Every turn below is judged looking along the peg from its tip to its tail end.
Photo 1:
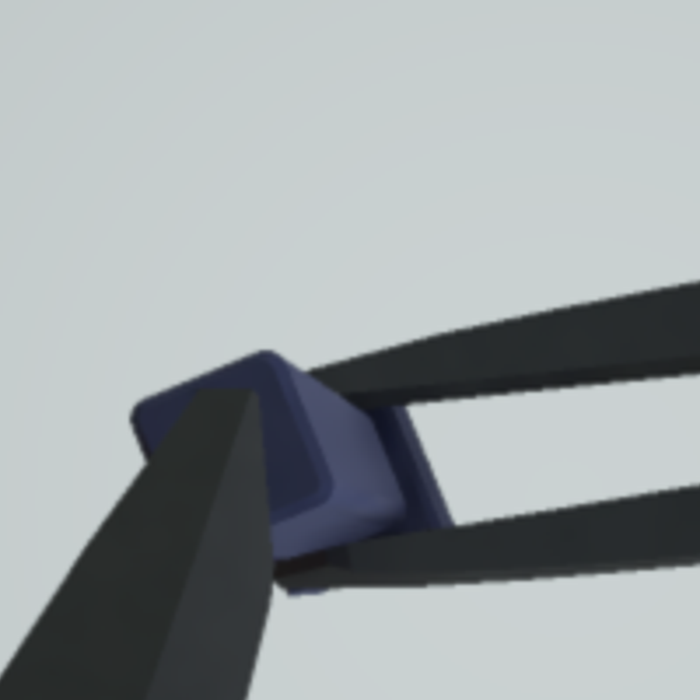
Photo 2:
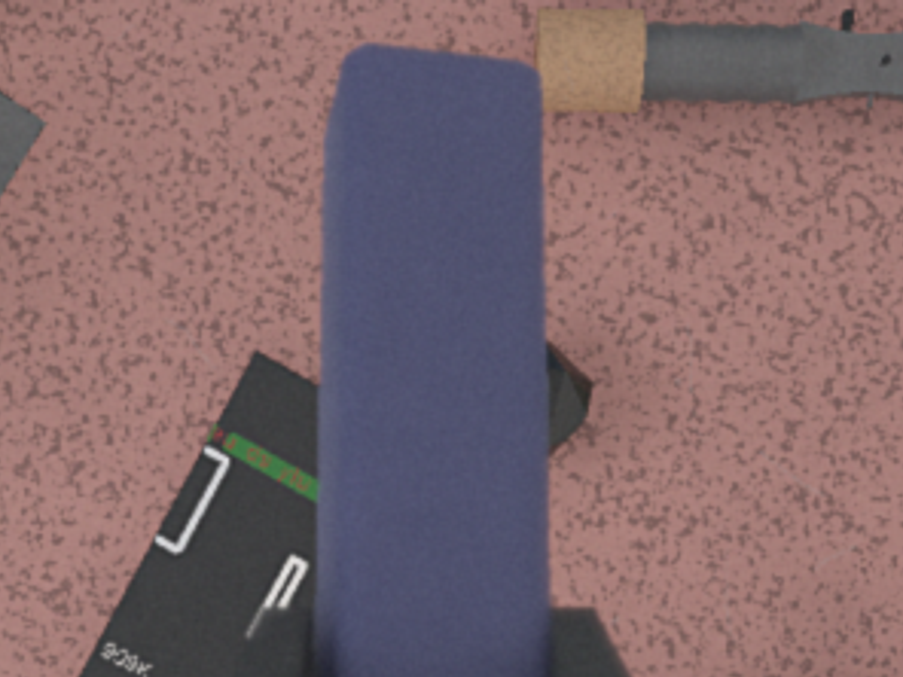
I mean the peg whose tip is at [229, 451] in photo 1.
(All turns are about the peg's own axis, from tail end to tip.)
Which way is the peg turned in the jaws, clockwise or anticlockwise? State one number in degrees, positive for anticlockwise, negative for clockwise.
11.1

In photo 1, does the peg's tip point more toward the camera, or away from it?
toward

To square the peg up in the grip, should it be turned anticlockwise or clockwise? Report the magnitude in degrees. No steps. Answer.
11.1 degrees clockwise

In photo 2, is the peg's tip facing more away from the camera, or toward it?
away
